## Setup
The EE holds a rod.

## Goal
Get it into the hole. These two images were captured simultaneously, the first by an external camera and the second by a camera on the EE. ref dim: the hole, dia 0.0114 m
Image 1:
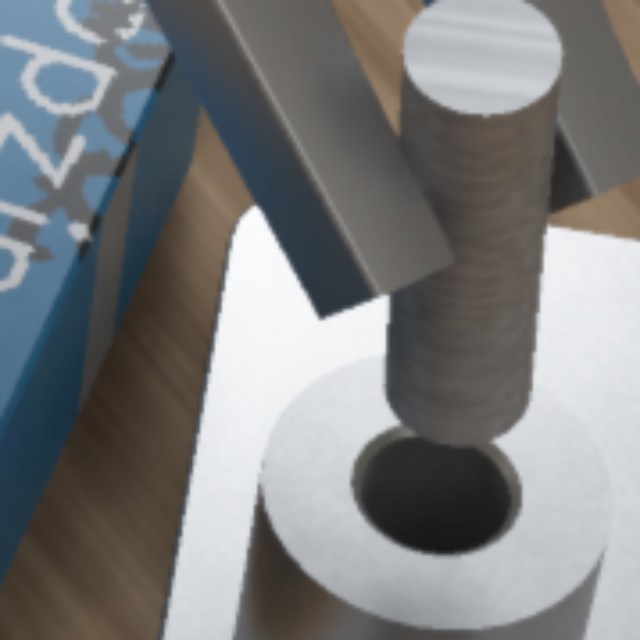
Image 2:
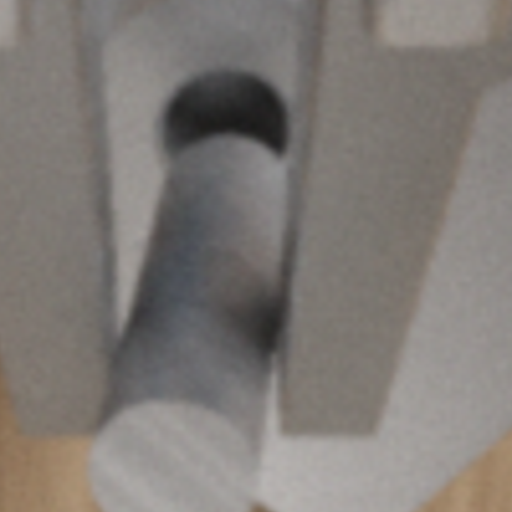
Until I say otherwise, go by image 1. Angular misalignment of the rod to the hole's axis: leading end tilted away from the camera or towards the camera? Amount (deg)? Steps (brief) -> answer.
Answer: If it were straight, the rod would be seen about 38° from end-on
It's seen about 34° from end-on
Its tail end leans 38 - 34 = 4° towards the camera, so its leading end points away from the camera
So: Away, 4°
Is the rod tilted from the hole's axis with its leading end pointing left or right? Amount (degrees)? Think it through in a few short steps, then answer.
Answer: Leading end at (457, 385)
30 mm back along its center line: (474, 153)
If it were straight, that would be at (507, 136)
The difference has a component of 28.6 px left
At about 14.3 px/mm, that's 28.6 / 14.3 = 2.0 mm
Its tail end leans asin(2.0 / 30) = 4° that way, so its leading end points right
So: Right, 4°
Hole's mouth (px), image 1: (436, 487)
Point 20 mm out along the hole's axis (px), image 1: (468, 331)
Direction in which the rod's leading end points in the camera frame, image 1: [0.14, 0.62, 0.78]
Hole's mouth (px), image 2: (226, 134)
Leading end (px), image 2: (227, 198)
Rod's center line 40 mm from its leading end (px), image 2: (176, 457)
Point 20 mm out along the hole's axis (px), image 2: (229, 232)
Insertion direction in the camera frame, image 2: [0.02, -0.56, 0.83]
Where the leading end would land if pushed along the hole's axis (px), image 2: (225, 135)
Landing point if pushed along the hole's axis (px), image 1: (436, 488)
